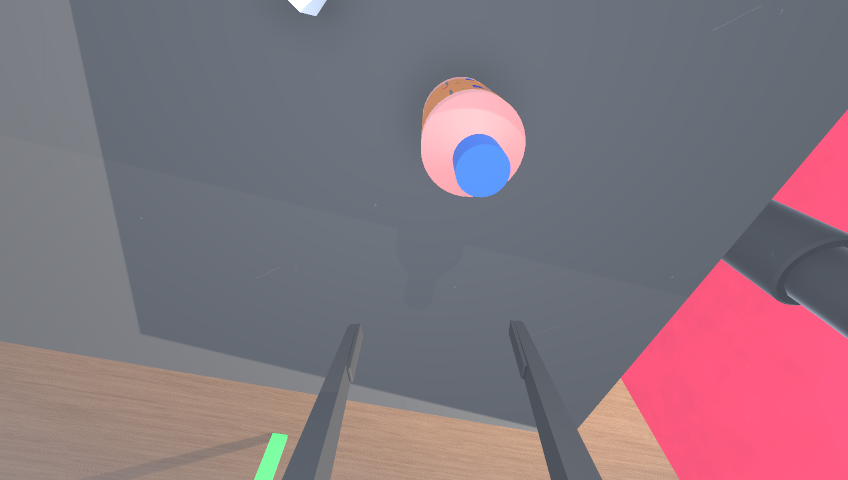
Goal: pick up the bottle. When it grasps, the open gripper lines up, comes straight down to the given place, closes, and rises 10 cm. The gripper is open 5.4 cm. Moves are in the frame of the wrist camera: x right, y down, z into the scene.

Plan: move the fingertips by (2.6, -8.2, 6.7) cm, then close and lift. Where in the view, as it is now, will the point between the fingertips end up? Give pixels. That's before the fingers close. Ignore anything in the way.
(477, 152)

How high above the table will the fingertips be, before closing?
12.4 cm

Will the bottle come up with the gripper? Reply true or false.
true
